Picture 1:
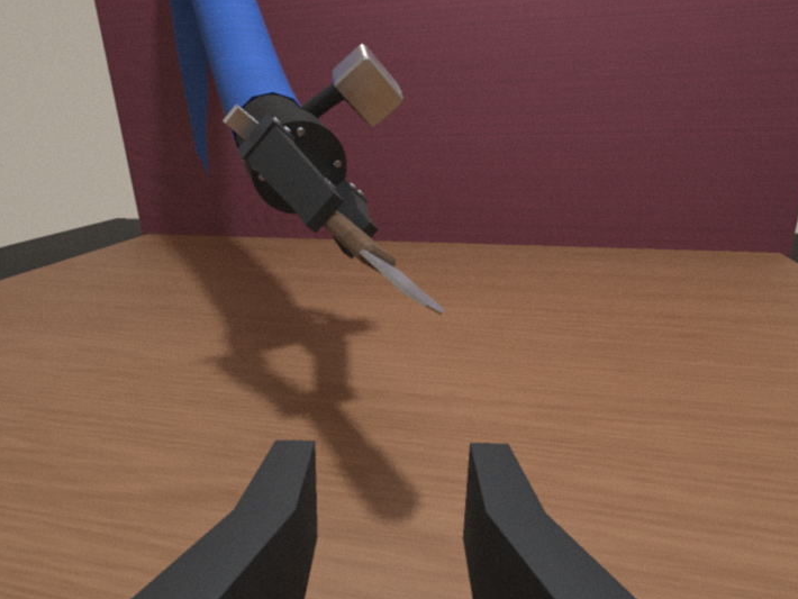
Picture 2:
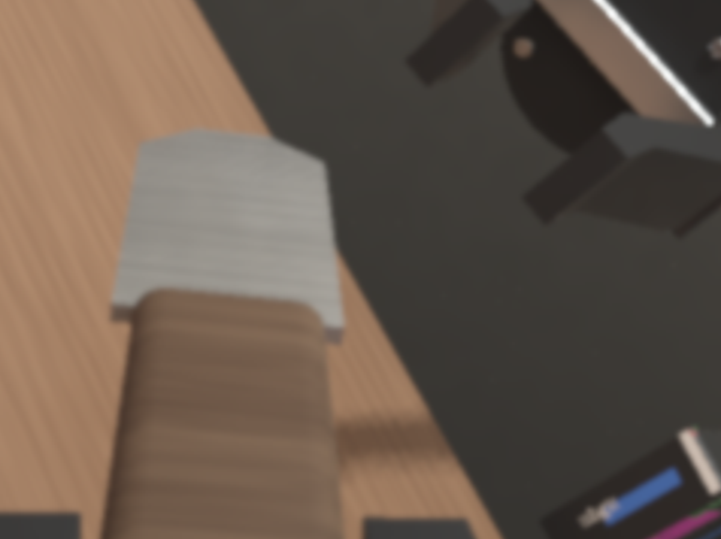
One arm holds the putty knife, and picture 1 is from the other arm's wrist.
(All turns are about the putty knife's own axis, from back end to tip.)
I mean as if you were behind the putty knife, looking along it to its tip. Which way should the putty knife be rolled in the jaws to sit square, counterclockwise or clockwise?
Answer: counterclockwise

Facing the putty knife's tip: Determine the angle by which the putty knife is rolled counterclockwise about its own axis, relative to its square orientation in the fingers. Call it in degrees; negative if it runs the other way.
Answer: +5.6
